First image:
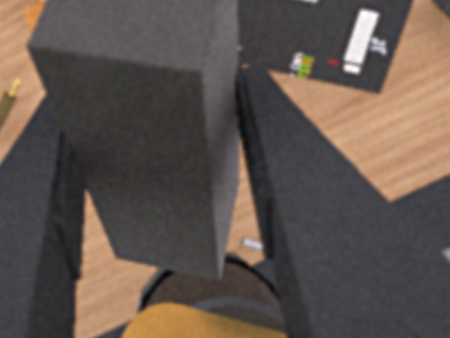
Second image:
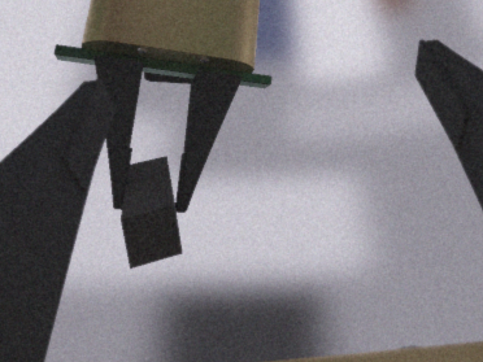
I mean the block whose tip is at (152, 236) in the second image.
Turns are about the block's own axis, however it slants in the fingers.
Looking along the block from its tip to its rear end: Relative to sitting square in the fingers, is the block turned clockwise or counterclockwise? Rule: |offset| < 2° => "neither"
counterclockwise
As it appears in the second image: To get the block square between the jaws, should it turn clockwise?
yes
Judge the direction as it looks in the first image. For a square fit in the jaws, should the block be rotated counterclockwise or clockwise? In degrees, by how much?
18° counterclockwise
